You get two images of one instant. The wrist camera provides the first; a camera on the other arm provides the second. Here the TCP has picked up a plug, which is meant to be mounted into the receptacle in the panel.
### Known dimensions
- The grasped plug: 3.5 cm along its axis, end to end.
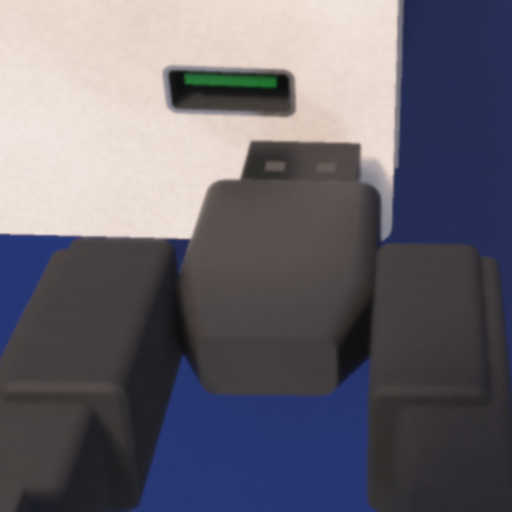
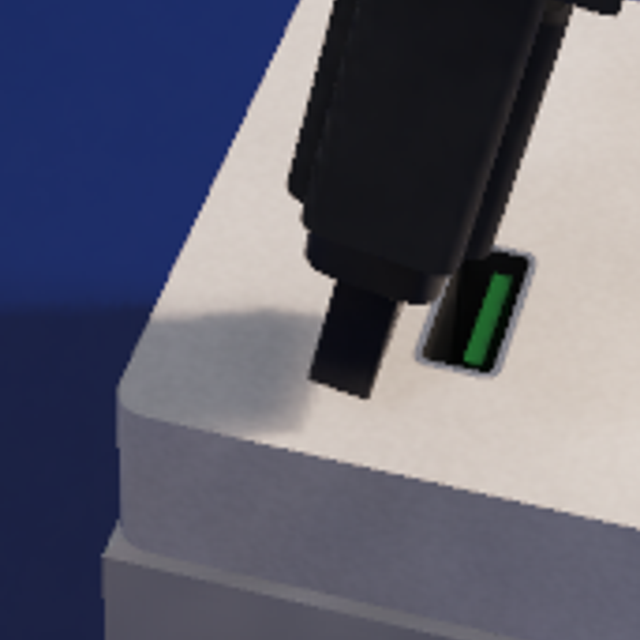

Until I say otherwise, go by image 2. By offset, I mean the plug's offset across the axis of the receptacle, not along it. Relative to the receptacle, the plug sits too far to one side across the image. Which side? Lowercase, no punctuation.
left

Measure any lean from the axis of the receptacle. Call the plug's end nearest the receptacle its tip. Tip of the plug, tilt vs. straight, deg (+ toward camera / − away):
-1.8°

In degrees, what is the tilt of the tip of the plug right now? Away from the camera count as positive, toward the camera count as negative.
+1.8°

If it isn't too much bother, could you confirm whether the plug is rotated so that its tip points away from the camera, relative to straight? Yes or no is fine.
Yes

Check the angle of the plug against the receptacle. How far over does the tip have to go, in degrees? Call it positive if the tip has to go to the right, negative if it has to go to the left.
+9.6°

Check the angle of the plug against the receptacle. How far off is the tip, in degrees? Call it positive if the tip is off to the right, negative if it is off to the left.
-9.6°

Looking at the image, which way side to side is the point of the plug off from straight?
Left

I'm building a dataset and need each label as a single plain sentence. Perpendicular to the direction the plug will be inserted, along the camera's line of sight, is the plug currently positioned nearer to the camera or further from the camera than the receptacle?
It is positioned nearer to the camera.

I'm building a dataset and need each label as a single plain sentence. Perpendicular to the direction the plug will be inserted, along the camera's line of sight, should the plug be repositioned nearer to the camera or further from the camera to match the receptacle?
It should be repositioned further from the camera.
